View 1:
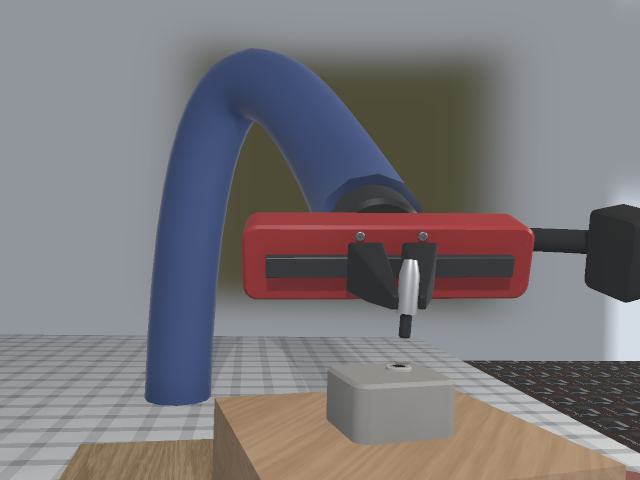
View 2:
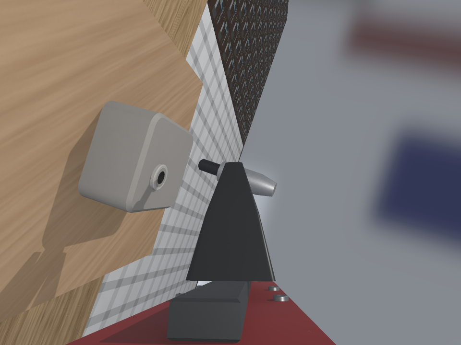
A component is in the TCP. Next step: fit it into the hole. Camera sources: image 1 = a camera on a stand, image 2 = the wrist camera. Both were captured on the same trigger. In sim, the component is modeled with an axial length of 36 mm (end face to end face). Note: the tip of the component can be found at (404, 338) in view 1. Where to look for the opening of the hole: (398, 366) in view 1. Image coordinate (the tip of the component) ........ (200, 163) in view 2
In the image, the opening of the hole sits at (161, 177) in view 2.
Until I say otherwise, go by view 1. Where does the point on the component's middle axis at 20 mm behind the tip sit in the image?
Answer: (407, 294)
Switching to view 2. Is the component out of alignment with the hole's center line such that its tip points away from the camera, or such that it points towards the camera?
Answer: Away
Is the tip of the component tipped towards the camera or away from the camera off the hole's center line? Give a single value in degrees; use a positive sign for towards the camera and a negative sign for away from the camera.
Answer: -5.1
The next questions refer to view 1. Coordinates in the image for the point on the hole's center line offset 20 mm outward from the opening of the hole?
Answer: (399, 324)
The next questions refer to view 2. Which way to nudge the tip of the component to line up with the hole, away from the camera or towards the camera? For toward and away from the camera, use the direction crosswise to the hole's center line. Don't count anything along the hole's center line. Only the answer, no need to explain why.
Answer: Towards
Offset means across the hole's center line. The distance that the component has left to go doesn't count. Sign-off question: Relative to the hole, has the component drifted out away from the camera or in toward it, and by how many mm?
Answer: Out away from the camera, 2.9 mm
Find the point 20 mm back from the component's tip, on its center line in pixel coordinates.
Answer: (239, 177)
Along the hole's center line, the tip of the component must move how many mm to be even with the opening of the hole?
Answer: 15.3 mm
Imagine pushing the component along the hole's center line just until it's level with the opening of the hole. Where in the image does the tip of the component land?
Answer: (171, 155)
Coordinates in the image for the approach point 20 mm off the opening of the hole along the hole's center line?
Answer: (200, 190)
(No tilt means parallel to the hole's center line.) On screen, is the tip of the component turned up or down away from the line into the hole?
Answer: up
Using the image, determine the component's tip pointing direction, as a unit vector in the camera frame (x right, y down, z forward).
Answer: [-0.90, -0.31, 0.29]
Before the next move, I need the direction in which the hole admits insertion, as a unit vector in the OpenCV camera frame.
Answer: [-0.94, -0.27, 0.20]
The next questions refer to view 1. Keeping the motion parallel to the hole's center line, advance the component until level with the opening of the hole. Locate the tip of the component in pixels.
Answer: (403, 371)
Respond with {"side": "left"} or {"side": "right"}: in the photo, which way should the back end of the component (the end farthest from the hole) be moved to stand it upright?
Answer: {"side": "left"}
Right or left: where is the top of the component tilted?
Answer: right
